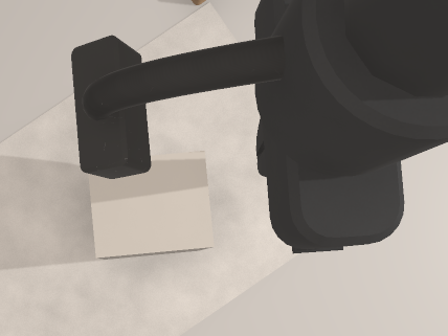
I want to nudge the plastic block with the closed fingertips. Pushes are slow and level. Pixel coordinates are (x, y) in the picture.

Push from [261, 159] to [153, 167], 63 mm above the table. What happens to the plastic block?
It slides, and turns counterclockwise by about 20° (seen from above).
